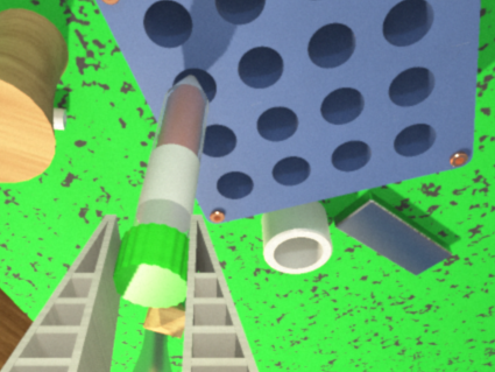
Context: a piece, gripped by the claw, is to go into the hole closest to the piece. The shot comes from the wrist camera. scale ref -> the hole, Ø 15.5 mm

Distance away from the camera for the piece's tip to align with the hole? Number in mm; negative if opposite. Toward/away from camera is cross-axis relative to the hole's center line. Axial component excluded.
+3
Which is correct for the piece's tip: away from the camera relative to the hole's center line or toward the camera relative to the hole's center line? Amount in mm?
3 mm toward
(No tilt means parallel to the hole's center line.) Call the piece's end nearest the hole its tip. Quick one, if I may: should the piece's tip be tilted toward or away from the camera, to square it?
Away
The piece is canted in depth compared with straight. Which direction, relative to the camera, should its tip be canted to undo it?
Away from the camera
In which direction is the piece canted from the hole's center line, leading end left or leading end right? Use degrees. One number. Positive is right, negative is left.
+4
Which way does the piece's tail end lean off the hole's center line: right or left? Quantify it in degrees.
4 deg left
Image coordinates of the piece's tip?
(191, 80)
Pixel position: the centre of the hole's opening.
(194, 88)
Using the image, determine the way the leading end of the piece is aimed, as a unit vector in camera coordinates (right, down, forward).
[0.09, -0.79, 0.61]
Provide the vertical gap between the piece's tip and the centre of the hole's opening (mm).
0
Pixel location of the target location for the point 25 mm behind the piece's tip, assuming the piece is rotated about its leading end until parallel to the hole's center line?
(188, 123)
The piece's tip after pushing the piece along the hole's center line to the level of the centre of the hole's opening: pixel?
(191, 79)
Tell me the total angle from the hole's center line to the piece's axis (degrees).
5
